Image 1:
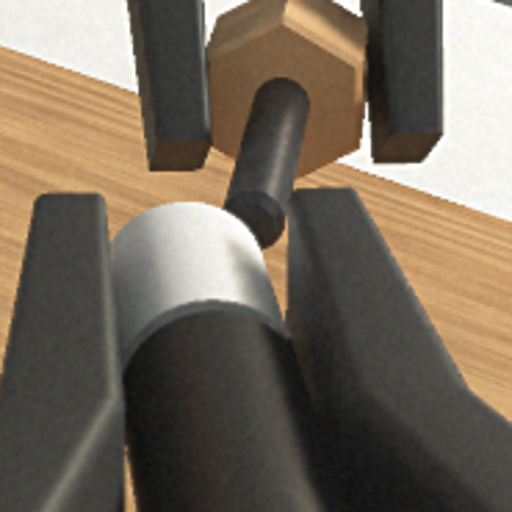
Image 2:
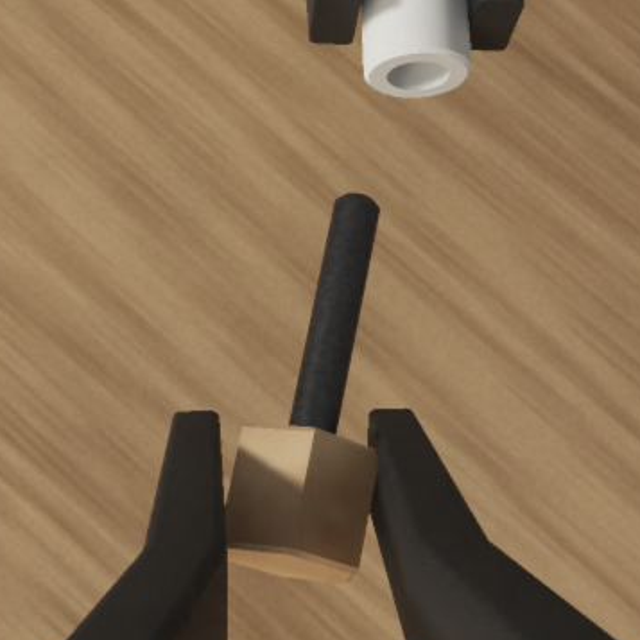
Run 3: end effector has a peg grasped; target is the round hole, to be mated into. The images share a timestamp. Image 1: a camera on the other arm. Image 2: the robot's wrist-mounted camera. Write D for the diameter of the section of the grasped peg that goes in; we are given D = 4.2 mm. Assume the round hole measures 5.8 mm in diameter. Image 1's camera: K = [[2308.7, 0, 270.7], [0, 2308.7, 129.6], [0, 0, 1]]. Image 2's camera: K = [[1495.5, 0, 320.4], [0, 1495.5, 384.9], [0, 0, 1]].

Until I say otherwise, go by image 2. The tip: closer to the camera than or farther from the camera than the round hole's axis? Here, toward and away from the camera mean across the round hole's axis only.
Farther
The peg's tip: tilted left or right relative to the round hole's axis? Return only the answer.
Right
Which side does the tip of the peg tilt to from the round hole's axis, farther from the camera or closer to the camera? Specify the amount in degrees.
2 deg farther
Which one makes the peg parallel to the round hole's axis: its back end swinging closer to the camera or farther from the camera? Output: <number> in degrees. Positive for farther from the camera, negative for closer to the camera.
+2
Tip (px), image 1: [251, 224]
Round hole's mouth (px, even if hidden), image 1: [181, 276]
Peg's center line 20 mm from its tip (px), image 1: [277, 118]
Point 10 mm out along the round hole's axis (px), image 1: [165, 213]
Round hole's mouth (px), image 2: [417, 76]
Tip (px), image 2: [358, 199]
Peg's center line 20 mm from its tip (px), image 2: [316, 409]
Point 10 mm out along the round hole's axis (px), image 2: [423, 178]
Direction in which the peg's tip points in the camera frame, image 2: [0.19, -0.94, 0.27]
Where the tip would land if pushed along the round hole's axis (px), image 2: [353, 83]
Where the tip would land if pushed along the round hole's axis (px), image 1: [276, 296]
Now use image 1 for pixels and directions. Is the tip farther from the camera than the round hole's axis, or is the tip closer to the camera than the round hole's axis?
Farther
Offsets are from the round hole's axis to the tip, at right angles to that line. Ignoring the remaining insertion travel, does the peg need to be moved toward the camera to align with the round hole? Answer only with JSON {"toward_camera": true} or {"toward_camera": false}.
{"toward_camera": true}
